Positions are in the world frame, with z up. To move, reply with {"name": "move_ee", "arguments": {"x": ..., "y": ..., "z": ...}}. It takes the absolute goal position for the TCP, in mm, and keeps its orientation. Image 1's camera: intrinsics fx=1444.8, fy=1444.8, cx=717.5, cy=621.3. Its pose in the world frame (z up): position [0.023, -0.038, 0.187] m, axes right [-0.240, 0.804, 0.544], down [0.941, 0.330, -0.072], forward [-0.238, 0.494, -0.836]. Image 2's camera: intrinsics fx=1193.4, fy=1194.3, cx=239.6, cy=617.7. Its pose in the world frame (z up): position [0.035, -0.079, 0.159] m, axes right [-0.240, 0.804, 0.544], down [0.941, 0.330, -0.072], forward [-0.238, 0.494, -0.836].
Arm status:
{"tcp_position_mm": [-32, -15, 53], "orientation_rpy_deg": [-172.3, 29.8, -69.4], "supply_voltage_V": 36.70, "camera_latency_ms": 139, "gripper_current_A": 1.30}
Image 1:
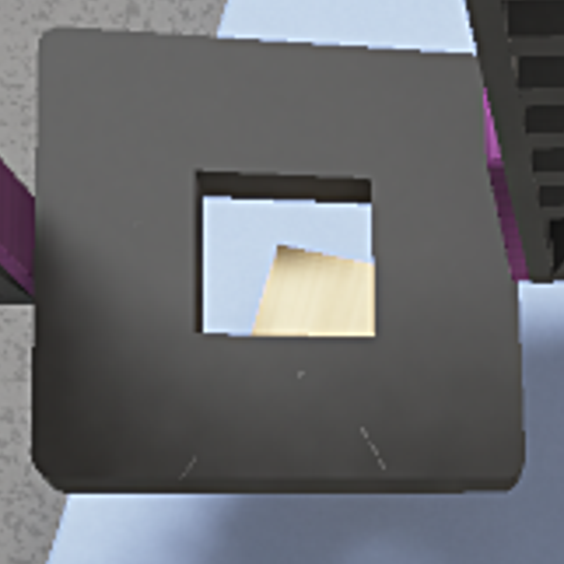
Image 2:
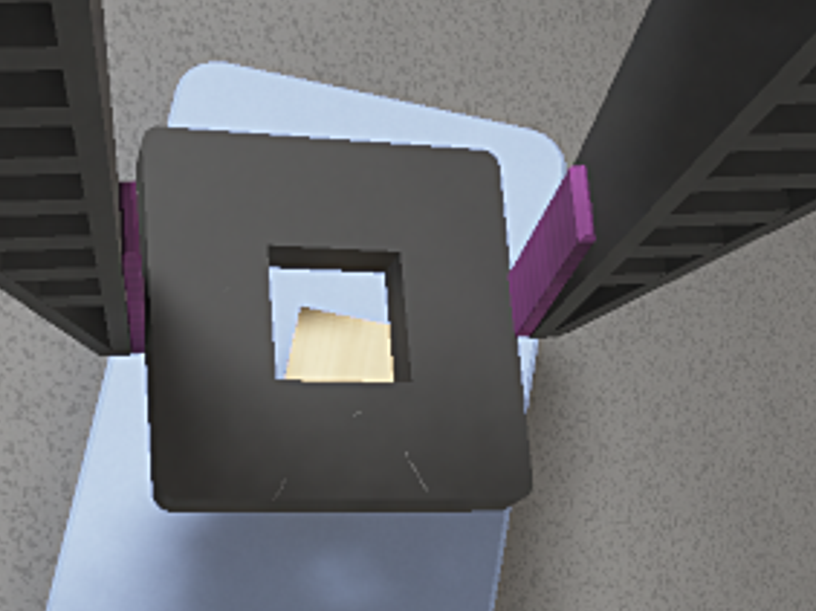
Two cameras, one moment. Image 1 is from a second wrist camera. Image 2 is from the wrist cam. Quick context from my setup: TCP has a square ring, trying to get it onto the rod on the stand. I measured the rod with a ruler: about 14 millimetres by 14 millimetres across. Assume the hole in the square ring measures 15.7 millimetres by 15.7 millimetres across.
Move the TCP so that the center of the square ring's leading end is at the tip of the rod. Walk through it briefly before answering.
Now at [-32, -15, 53]
Move by [2, 5, -2]
x: -32 + 2 = -30
y: -15 + 5 = -10
z: 53 - 2 = 51
Answer: {"name": "move_ee", "arguments": {"x": -30, "y": -10, "z": 51}}

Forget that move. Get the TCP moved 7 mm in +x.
{"name": "move_ee", "arguments": {"x": -25, "y": -15, "z": 53}}
